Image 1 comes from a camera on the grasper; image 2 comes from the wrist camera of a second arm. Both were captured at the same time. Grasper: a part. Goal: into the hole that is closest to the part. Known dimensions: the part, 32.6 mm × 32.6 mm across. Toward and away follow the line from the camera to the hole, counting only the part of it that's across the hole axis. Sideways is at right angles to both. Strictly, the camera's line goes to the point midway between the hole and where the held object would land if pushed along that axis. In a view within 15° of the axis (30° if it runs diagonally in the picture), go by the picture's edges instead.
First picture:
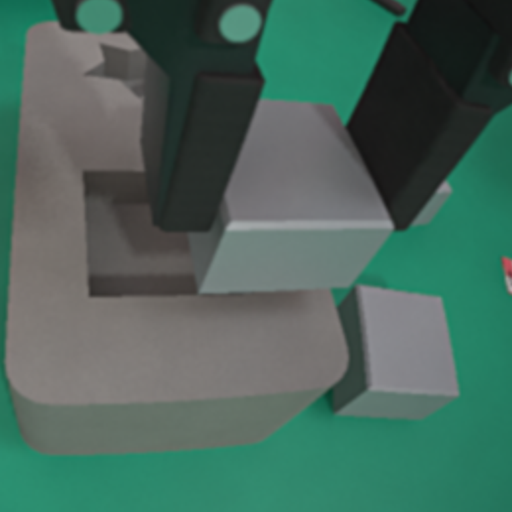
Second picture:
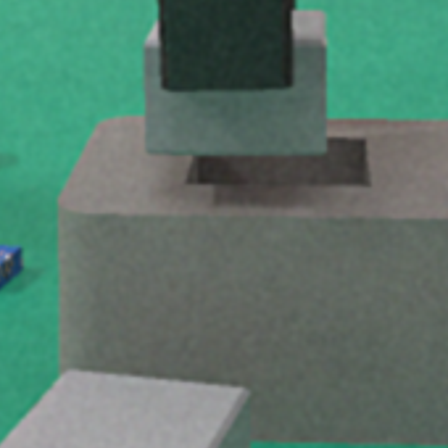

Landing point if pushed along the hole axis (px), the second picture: (239,185)
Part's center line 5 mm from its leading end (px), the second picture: (239,108)
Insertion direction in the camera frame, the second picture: [-0.01, 0.99, 0.13]

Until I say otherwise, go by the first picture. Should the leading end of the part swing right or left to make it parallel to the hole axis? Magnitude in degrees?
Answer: 0 deg
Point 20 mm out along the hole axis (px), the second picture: (280,62)
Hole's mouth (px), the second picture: (280,159)
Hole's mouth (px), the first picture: (163,227)
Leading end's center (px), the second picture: (239,133)
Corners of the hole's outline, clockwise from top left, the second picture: (198,135), (365,137), (371,186), (185,183)

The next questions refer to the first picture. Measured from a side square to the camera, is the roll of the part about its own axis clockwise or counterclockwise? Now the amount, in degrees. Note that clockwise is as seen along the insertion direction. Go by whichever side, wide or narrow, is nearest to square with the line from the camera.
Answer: 34 deg counterclockwise

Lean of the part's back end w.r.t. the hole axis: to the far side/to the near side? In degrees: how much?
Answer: 1 deg to the near side
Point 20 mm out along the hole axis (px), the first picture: (180,164)
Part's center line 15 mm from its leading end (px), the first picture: (281,177)
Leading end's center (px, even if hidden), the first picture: (258,226)
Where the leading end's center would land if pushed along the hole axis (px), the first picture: (245,253)

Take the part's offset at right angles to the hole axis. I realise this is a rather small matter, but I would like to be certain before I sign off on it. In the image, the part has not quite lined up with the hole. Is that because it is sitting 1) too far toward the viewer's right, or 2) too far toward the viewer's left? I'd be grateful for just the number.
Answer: 1

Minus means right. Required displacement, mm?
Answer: 19.3 mm
